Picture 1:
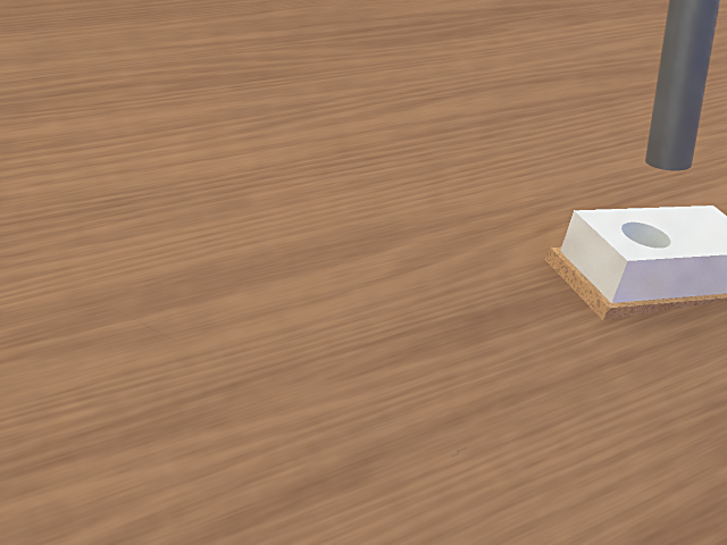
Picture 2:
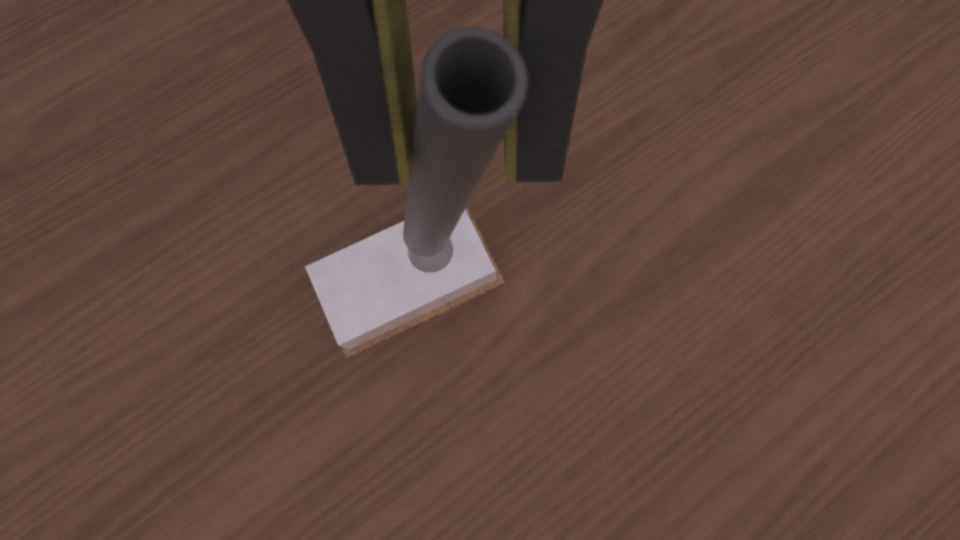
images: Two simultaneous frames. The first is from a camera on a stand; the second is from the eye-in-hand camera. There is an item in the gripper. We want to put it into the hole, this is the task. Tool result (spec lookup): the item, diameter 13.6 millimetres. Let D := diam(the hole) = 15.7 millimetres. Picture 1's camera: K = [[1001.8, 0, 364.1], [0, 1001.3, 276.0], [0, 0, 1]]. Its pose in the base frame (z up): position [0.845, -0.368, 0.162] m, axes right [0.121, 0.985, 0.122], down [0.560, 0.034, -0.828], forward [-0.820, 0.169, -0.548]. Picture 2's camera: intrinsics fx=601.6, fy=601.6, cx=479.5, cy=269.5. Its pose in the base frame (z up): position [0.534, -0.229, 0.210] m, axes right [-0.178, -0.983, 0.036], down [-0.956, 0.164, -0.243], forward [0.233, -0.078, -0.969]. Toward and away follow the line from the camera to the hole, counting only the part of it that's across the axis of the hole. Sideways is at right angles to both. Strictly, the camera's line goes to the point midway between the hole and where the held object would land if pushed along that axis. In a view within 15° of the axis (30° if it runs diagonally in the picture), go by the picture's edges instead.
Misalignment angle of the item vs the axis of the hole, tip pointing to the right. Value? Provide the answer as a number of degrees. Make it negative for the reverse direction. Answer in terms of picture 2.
-7

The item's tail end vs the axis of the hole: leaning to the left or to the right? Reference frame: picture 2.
Right

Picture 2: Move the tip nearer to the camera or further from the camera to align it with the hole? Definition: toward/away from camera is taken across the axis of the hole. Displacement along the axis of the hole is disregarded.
Further

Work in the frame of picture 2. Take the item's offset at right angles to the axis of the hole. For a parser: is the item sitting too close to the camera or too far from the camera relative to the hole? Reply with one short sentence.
It is too close to the camera.

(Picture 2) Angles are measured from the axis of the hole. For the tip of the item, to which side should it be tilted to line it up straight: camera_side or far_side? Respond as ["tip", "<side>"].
["tip", "camera_side"]
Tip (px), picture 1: (668, 162)
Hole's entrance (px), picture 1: (646, 234)
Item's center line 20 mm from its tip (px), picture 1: (678, 98)
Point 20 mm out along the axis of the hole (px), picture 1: (668, 178)
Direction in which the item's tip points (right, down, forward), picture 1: [-0.02, 0.89, 0.45]
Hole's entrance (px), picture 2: (430, 250)
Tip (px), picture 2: (425, 234)
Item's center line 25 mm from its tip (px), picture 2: (431, 216)
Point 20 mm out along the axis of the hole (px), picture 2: (423, 234)
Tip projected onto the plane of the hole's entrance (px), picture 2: (433, 254)
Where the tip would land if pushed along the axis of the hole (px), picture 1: (641, 232)

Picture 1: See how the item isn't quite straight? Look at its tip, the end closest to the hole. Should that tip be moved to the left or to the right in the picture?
Left

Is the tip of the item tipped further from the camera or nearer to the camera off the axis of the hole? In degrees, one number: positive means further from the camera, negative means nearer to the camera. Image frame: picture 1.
-1

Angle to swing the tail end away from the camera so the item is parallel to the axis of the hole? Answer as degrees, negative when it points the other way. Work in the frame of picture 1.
-1
